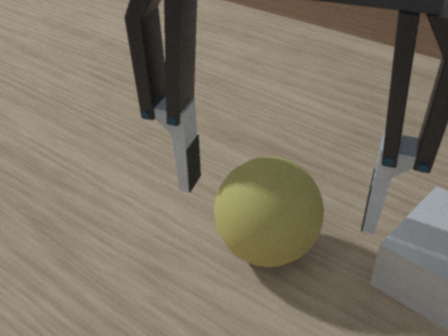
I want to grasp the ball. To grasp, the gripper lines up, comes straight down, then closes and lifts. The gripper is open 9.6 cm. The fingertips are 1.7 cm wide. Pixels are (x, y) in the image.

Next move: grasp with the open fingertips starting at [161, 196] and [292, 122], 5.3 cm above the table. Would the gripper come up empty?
Yes
